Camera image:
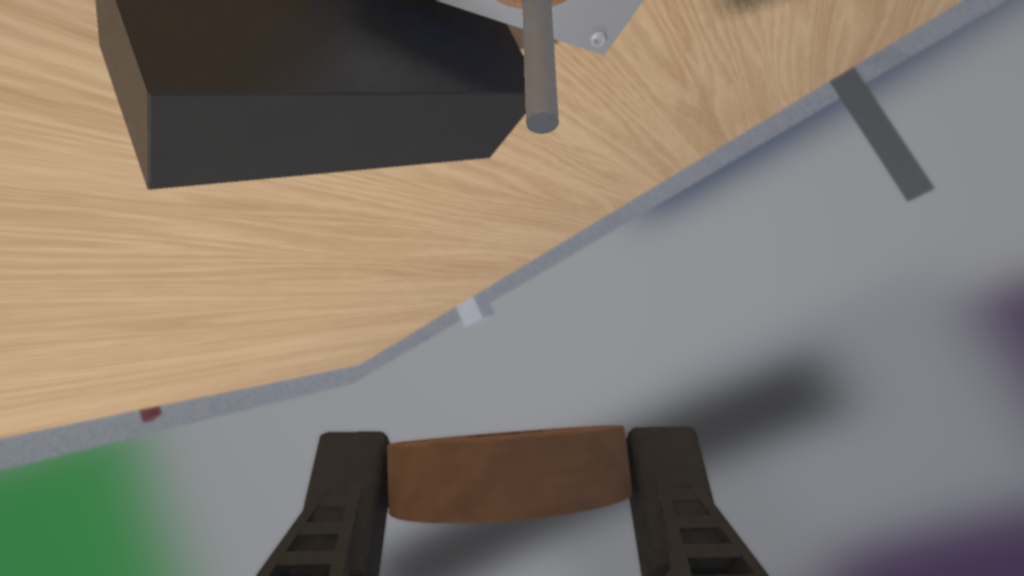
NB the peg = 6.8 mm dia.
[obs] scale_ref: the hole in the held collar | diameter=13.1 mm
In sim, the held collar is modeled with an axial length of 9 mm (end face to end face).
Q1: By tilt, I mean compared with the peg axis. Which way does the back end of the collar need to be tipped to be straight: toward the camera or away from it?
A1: The back end needs to be tipped toward the camera.
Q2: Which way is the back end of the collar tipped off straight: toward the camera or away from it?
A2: The back end is tipped away from the camera.
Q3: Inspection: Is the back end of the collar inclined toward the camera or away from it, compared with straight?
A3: The back end is inclined 9.5° away from the camera.
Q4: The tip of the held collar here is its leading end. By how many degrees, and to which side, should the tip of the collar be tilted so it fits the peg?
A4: 3.1° to the right
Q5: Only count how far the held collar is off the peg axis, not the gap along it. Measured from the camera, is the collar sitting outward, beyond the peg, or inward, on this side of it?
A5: Inward
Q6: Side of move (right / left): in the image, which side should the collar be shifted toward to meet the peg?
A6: Right
